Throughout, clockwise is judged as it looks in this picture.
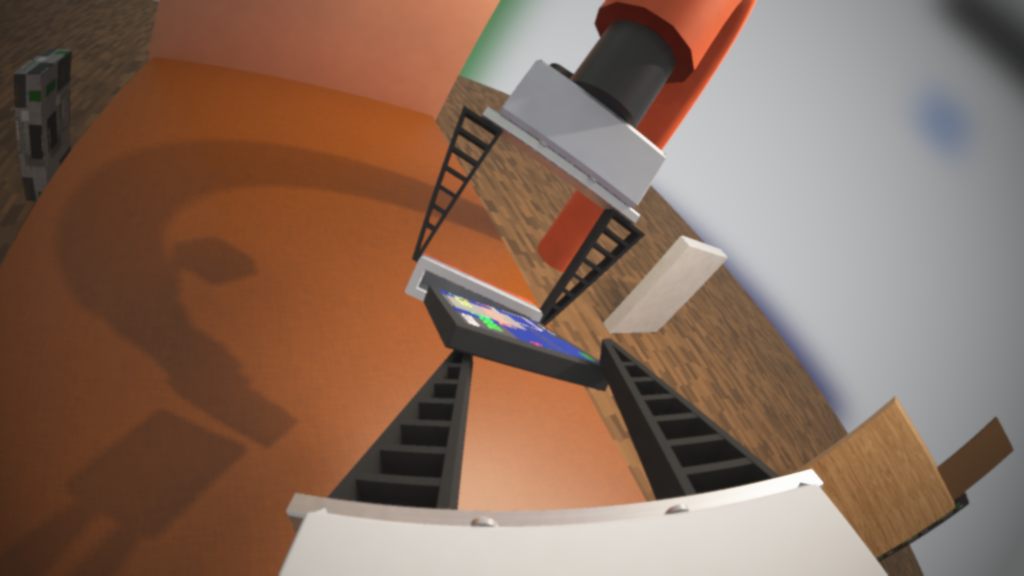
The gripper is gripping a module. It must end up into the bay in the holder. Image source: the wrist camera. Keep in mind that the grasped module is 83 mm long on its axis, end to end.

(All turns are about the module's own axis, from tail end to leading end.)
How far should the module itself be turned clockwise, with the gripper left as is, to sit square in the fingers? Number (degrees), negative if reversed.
-21
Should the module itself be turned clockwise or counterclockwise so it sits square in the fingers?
counterclockwise
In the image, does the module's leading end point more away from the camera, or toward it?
away
